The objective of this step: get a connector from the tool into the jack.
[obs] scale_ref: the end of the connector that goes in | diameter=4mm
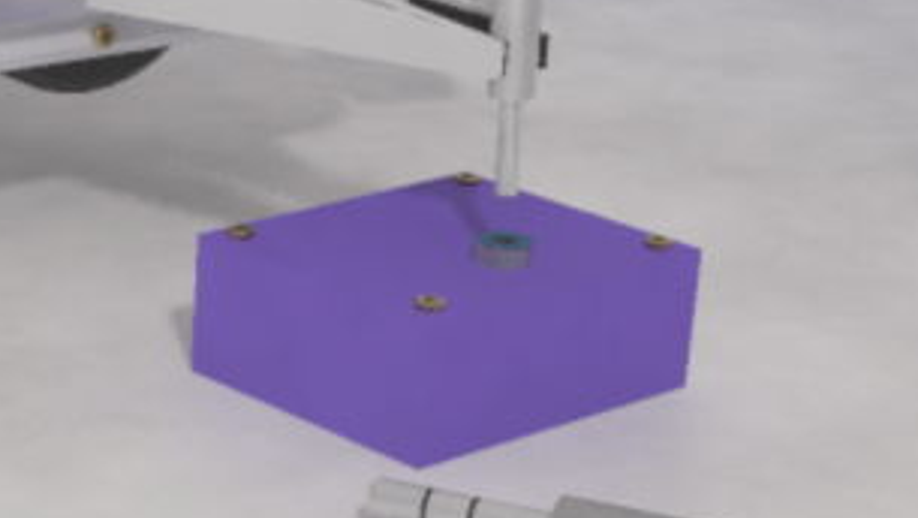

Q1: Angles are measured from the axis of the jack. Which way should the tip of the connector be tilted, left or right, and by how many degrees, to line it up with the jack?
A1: Left, 2 degrees
